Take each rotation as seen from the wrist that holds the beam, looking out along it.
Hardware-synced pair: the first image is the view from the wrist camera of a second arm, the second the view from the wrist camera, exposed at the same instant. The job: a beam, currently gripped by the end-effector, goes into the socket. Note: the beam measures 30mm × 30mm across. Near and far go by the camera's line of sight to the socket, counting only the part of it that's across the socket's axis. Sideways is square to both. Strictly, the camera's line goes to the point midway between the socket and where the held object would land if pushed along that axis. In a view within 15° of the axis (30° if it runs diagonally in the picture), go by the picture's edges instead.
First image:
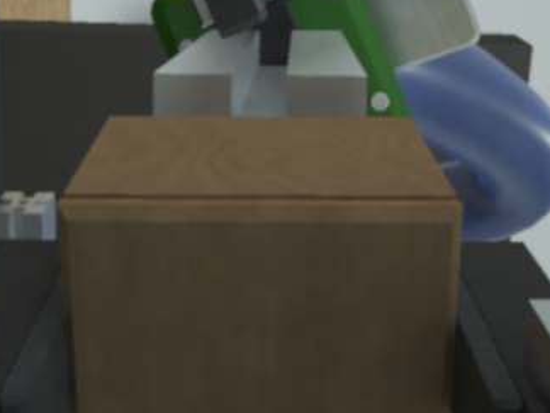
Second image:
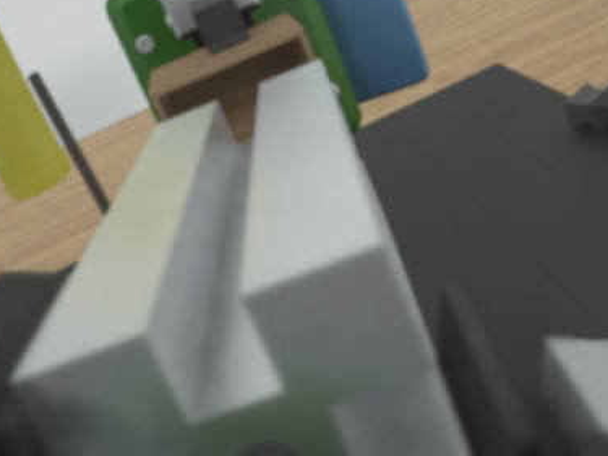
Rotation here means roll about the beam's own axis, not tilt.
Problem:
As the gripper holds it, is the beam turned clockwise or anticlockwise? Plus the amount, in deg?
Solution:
24° anticlockwise
